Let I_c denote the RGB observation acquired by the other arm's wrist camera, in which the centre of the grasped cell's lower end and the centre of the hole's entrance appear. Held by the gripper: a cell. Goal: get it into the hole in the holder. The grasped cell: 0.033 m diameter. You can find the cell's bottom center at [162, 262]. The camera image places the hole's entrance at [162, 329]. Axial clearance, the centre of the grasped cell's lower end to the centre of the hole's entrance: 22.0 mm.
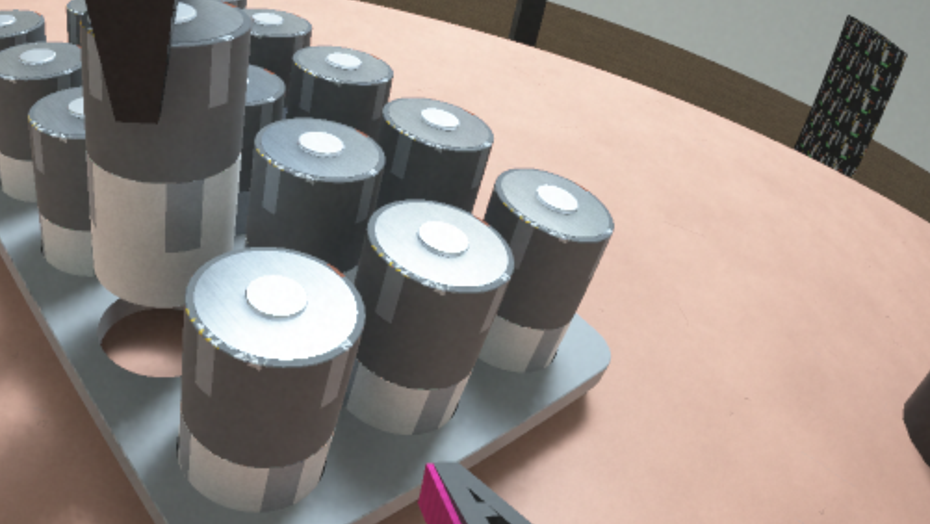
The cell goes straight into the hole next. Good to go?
Yes. It's lined up and straight, so guide it straight in.
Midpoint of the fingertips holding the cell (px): [151, 78]
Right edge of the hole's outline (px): [228, 329]
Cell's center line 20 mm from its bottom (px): [163, 192]
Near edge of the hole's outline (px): [162, 377]
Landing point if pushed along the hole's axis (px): [162, 329]
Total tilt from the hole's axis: 0°
